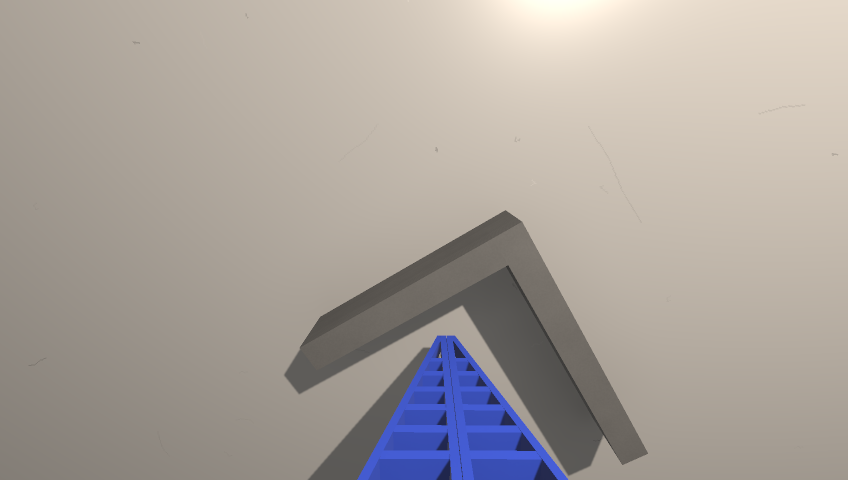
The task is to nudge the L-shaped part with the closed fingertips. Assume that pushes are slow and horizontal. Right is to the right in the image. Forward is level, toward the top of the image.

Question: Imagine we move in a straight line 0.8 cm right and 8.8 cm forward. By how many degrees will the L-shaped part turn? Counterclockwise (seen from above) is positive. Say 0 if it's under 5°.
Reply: -30
